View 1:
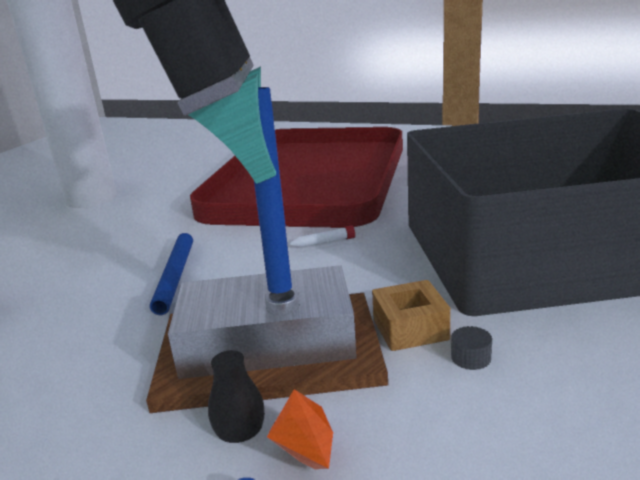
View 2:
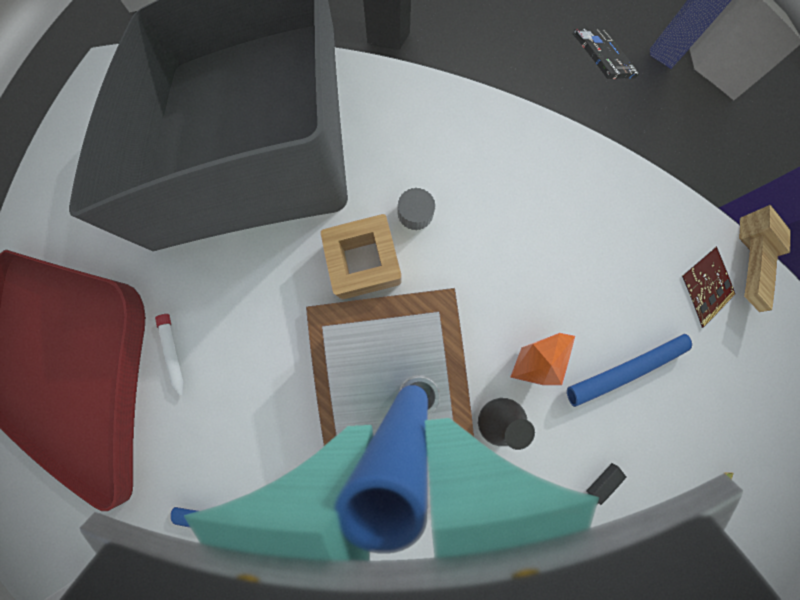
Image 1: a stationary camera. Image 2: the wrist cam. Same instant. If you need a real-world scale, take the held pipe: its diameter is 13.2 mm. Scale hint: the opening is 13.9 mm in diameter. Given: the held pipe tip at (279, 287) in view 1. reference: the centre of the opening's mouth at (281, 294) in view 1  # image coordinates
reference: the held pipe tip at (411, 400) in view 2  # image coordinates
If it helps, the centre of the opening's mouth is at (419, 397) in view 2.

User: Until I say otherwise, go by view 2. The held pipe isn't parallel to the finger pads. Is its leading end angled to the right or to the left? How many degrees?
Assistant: Right, 1°
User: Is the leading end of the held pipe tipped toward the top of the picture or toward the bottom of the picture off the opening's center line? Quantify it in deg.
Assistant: Up, 1°
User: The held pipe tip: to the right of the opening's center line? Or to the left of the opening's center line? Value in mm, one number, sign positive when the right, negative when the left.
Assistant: -3
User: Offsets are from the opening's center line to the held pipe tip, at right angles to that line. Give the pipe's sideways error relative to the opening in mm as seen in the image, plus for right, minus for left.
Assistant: -3 mm
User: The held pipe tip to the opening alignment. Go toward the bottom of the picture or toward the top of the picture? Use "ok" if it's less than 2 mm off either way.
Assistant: ok
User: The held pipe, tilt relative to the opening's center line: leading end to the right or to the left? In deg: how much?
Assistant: Right, 5°
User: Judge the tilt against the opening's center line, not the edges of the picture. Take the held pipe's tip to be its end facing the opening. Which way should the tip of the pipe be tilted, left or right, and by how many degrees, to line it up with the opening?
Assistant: Left, 5 degrees
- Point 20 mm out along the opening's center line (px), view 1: (277, 261)
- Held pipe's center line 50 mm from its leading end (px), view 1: (269, 198)
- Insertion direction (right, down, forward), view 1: [0.08, 0.90, 0.43]
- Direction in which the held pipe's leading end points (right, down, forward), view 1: [0.08, 0.93, 0.35]
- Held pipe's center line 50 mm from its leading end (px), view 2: (404, 428)
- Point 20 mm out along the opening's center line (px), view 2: (422, 404)
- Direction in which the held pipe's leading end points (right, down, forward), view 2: [0.08, 0.12, 0.99]
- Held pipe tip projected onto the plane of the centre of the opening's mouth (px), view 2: (411, 399)
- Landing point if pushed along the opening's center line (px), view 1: (280, 291)
